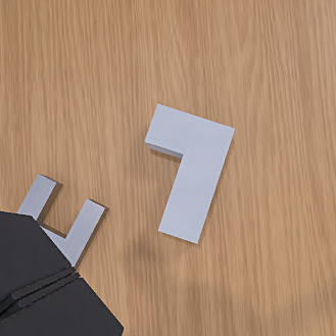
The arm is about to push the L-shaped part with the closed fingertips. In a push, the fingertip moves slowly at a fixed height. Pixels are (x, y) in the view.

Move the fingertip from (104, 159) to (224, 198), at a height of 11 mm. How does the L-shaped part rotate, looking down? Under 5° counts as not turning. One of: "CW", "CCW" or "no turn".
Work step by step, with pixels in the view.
In the view, it goes mostly right.
The center of mass is at (190, 168).
The push's line passes below the center of mass.
Pushing right, below the center of mass, turns it counterclockwise.
Answer: CCW
